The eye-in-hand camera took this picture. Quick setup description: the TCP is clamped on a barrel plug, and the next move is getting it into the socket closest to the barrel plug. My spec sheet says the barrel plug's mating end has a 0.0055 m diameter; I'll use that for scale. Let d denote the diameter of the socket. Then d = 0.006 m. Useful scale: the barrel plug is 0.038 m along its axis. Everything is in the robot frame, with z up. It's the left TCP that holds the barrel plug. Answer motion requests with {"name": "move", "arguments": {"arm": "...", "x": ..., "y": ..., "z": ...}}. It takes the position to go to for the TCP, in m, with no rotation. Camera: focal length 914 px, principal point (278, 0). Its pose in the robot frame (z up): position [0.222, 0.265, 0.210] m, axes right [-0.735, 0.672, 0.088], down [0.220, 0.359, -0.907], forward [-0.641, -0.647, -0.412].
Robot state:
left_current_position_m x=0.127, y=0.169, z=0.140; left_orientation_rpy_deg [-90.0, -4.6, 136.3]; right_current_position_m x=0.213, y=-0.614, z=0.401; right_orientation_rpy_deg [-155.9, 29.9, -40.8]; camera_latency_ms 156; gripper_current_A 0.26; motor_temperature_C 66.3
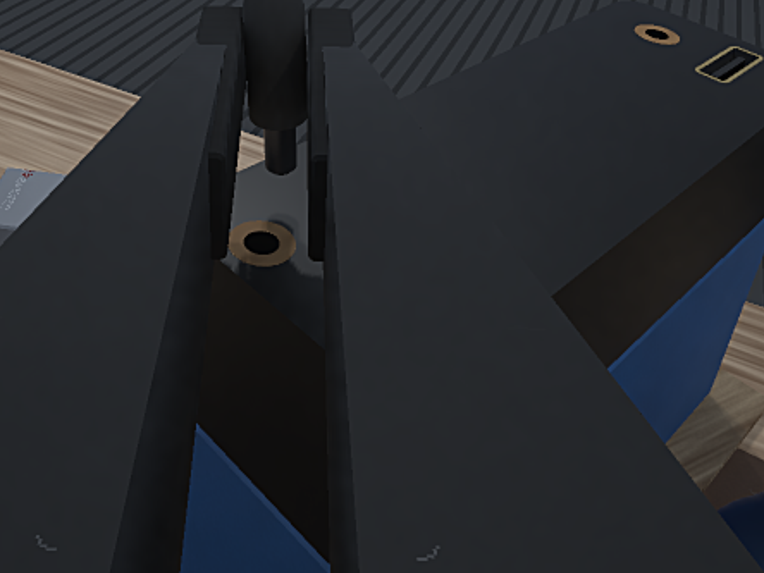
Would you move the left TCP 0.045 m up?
{"name": "move", "arguments": {"arm": "left", "x": 0.127, "y": 0.169, "z": 0.185}}

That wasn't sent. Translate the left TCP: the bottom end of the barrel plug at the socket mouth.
{"name": "move", "arguments": {"arm": "left", "x": 0.137, "y": 0.176, "z": 0.133}}
